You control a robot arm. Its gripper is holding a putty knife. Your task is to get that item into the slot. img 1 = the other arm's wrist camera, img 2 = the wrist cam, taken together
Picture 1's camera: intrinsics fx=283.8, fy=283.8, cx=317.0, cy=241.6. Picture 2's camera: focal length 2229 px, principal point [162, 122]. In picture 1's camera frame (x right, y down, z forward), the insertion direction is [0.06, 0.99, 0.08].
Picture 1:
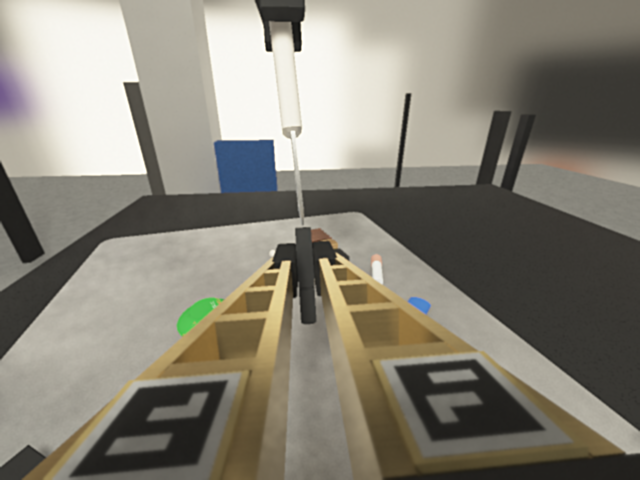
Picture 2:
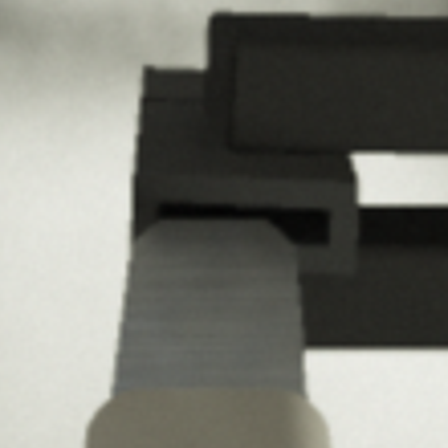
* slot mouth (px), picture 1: [302, 227]
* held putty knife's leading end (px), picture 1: [302, 225]
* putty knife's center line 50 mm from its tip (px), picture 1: [291, 127]
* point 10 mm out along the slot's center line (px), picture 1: [301, 208]
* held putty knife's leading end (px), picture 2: [212, 225]
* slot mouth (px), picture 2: [243, 223]
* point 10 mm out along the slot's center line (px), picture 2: [246, 257]
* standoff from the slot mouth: 1.2 mm
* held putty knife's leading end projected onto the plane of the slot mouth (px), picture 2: [212, 222]
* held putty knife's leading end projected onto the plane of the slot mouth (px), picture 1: [302, 227]
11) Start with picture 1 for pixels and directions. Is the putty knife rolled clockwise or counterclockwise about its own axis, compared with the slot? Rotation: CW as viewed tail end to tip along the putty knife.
counterclockwise
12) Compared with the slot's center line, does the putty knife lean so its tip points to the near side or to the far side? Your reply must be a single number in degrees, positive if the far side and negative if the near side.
-1
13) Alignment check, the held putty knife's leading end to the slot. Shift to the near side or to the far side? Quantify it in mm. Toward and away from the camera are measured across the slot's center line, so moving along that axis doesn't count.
near side, 2.6 mm
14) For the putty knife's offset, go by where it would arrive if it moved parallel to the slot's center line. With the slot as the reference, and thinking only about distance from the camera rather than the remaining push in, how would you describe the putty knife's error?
Further from the camera than the target
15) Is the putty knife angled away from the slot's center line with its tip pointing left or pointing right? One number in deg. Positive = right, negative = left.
+3
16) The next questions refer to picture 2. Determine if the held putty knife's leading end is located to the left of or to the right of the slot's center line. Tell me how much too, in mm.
left, 2.6 mm
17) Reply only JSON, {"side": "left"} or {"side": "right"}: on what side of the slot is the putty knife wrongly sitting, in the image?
{"side": "left"}
